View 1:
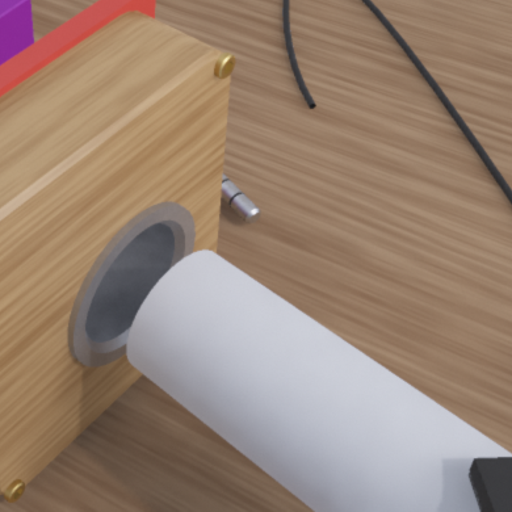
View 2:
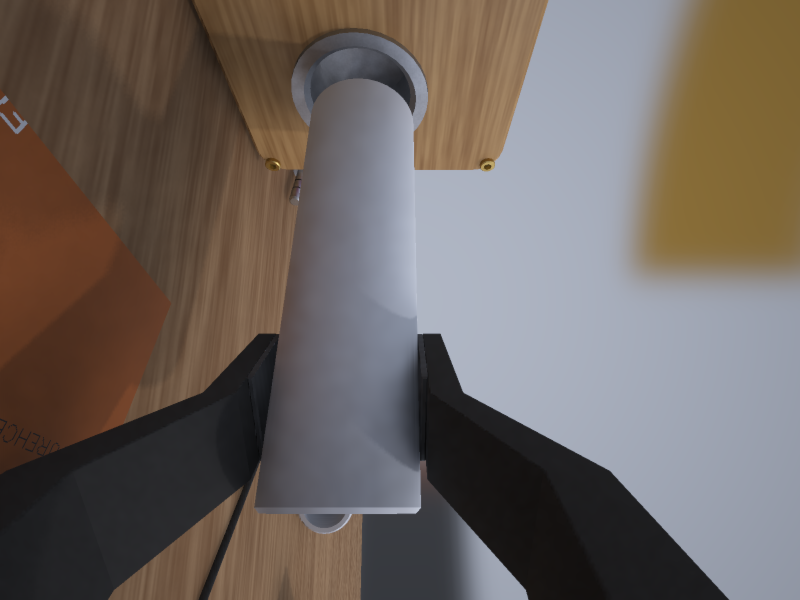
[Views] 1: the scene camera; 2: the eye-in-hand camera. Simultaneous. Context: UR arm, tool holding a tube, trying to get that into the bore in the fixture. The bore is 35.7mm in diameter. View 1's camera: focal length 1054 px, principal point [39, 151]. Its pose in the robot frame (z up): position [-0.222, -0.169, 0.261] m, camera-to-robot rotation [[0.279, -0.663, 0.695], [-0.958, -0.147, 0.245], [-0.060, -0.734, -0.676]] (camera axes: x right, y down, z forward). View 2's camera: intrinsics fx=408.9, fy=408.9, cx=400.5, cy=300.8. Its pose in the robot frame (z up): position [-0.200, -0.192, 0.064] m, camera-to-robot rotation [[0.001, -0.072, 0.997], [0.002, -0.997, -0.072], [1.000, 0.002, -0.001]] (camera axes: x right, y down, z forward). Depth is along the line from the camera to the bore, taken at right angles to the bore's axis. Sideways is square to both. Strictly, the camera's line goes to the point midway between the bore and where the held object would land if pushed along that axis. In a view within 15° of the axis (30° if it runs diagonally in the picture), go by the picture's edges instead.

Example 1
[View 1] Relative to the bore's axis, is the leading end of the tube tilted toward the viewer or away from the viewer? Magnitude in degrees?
1.6° away
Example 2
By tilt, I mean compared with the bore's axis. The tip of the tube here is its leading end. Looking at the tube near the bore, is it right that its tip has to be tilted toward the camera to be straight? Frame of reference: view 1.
Yes
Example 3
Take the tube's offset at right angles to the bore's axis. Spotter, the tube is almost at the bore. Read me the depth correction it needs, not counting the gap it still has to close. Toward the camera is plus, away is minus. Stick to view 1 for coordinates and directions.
-1.1 mm
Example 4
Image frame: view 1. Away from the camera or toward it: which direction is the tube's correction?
Away from the camera.
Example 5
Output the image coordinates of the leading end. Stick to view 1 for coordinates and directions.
[174, 309]
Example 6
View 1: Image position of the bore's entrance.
[137, 287]
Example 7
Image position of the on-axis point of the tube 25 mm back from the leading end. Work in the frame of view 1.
[253, 367]
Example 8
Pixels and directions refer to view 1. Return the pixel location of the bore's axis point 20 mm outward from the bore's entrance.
[198, 328]
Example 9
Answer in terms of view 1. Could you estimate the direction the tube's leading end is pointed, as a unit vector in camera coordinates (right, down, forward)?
[-0.68, -0.47, 0.57]
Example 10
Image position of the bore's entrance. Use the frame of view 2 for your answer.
[360, 100]
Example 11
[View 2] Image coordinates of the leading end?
[362, 125]
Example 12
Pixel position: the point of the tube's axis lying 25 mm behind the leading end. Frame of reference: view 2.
[359, 180]
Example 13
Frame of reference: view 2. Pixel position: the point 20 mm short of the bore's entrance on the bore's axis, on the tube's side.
[358, 142]
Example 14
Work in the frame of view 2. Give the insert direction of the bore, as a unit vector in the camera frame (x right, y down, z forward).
[0.00, -0.91, 0.41]
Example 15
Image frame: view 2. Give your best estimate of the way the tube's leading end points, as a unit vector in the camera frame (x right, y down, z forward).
[0.00, -0.89, 0.45]
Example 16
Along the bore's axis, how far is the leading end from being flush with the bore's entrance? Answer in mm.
12.4 mm
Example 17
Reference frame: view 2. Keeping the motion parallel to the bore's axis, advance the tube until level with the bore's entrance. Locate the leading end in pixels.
[364, 100]
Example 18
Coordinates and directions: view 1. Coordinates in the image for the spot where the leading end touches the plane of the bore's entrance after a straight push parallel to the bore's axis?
[137, 284]
